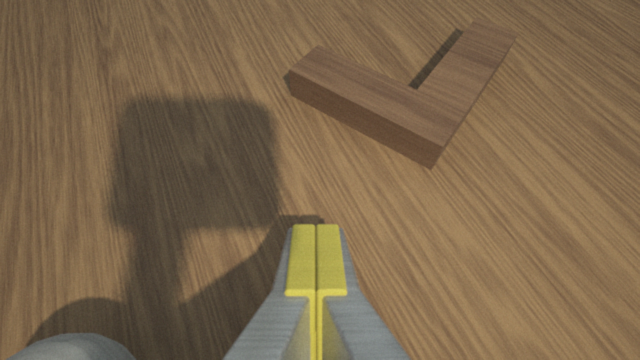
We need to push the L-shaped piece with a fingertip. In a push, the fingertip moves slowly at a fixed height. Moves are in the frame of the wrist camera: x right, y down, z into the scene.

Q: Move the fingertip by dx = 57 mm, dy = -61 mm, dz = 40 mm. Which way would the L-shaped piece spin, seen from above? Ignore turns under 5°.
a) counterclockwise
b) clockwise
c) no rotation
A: a
